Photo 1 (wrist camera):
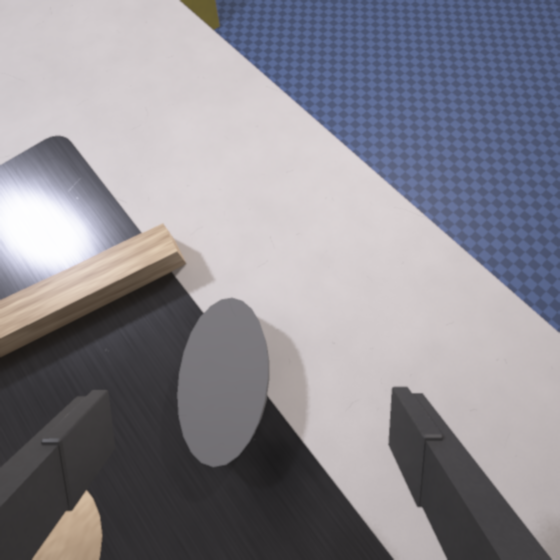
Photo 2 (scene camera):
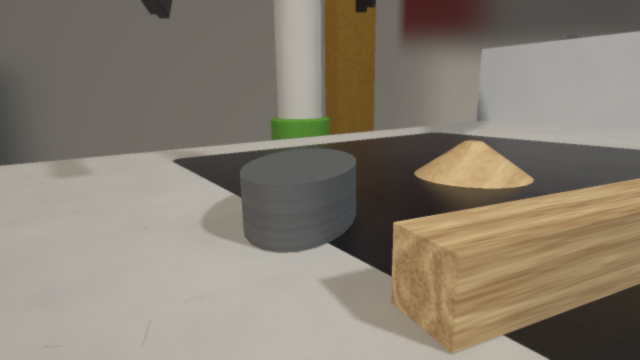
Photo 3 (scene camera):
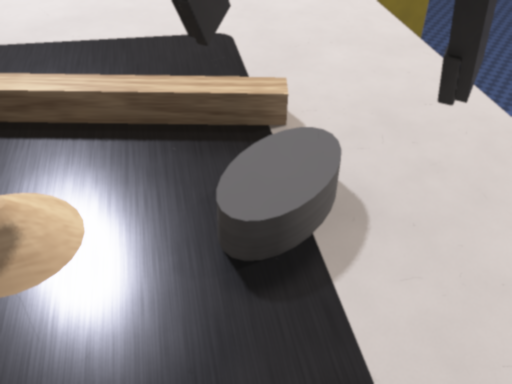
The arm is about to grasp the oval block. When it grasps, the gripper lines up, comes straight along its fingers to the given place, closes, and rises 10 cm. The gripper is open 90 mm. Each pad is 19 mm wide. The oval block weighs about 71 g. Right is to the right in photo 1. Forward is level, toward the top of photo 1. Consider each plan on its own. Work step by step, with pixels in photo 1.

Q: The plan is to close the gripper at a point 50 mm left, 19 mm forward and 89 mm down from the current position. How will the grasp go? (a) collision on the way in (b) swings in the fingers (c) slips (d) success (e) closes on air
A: Open fingertips: (104, 372) and (256, 371)
Their height above the table: 7 mm
Way in: a finger hits the oval block at (255, 411).
Answer: a

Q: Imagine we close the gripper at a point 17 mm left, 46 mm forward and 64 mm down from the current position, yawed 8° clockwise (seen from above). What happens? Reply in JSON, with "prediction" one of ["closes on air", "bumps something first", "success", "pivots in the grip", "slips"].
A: Open fingertips: (151, 308) and (313, 330)
Their height above the table: 32 mm
Way in: clear.
Between the pads: nothing. They close 3 mm short of it.
Answer: {"prediction": "closes on air"}

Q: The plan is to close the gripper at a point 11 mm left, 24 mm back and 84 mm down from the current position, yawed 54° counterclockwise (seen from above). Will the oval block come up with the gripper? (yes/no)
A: Open fingertips: (188, 534) and (291, 383)
Their height above the table: 12 mm
Way in: clear.
The fingers overlap it by 10 mm from their tips.
They only catch its edge, so the first finger pushes it aside.
Answer: no
